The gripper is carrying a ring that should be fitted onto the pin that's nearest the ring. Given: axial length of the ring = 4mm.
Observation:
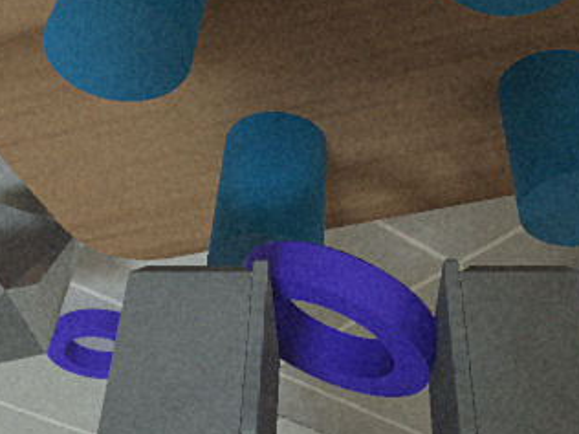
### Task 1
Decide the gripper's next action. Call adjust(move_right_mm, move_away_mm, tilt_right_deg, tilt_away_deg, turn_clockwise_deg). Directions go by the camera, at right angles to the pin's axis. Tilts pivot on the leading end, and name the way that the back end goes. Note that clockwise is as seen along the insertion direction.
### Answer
adjust(-8.3, 8.5, 19, -6, 0)
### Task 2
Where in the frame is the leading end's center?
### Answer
[340, 300]
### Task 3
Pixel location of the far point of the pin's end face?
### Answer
[264, 298]
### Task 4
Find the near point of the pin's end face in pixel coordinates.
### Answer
[265, 232]
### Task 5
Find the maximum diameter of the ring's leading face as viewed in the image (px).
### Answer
210 px
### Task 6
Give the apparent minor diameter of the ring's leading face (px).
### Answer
89 px
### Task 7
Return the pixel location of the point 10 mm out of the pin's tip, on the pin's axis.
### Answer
[257, 353]
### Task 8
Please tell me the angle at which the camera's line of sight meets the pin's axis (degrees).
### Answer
59 degrees
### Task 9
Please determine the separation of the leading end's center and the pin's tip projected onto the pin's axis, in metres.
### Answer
0.0085 m
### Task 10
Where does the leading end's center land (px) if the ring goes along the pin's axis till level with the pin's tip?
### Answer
[341, 227]
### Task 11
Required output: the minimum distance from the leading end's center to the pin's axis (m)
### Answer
0.0119 m
